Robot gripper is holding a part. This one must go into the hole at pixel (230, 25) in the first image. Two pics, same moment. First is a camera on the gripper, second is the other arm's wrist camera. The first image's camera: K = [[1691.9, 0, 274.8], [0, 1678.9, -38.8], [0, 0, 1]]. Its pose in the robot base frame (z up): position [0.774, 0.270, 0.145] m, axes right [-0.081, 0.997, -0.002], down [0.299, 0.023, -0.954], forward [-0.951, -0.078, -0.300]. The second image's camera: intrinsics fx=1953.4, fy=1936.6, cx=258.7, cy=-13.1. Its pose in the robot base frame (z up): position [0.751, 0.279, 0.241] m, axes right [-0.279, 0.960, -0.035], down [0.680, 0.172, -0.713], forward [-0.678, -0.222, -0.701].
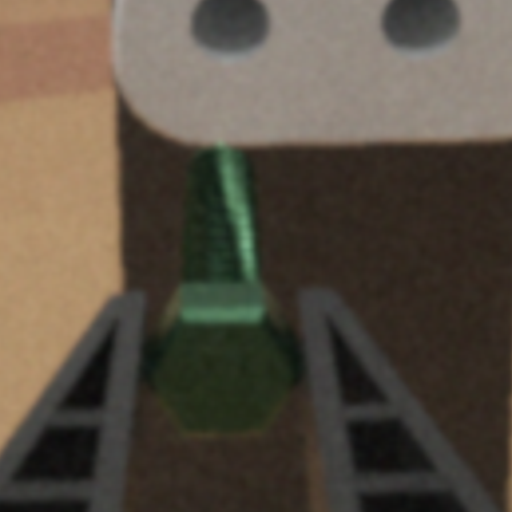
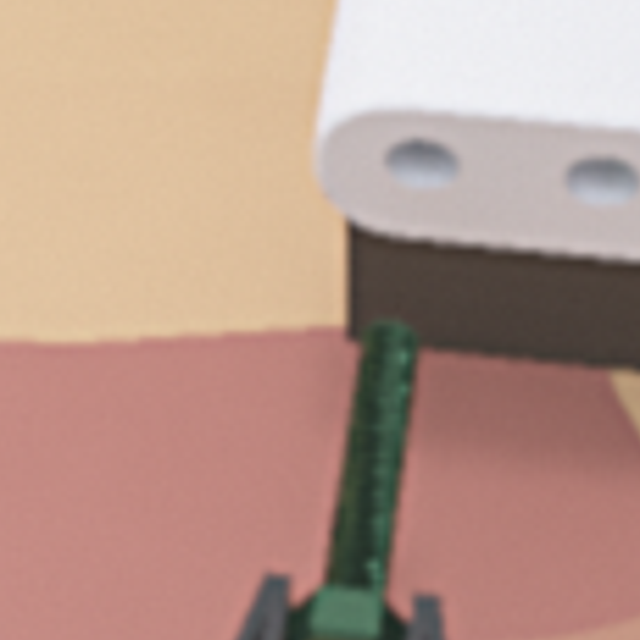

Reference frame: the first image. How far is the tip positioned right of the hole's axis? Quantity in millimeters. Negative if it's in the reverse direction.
-1.5
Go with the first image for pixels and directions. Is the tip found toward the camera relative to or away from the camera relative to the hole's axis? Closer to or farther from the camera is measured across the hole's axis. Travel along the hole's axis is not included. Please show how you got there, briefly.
The first image: tip at (220, 174), hole at (230, 25)
The second image: tip at (391, 339), hole at (421, 163)
Let g be the gap along the axis, d the offset away from the first image's camera, and s the offset to the right in the first image
s ≈ -1.5 mm
In the first image it looks 12.6 mm out along the axis: 0.34 g + 0.94 d + 0.01 s = 12.6
In the second image it looks 17.2 mm out along the axis: 0.76 g + 0.64 d - 0.06 s = 17.2
Solving: g = 16.1 mm, d = 7.6 mm
So: away
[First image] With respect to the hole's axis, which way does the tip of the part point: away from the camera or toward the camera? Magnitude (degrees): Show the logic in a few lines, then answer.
If it were straight, the part would be seen about 25° from end-on
It's seen about 23° from end-on
Its rear end leans 25 - 23 = 2° toward the camera, so its tip points away from the camera
So: 2° away
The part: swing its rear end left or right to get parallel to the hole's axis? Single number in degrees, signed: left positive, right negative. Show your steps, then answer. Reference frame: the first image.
Tip at (220, 174)
30 mm back along its center line: (222, 346)
If it were straight, that would be at (227, 359)
The difference has a component of 4.1 px left
At about 14.83 px/mm, that's 4.1 / 14.83 = 0.3 mm
Its rear end leans asin(0.3 / 30) = 1° that way, so its tip points right
So: -1
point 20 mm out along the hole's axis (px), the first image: (235, 107)
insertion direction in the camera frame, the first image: [-0.05, -0.30, 0.95]
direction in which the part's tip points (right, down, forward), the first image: [-0.04, -0.27, 0.96]
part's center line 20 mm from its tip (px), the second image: (364, 518)
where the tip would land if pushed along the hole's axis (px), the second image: (407, 212)
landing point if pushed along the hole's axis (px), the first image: (217, 103)
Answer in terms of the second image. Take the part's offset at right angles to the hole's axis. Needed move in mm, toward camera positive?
7.9 mm
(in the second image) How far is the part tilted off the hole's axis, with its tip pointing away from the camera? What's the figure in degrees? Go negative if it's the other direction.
2
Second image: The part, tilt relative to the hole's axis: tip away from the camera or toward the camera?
away
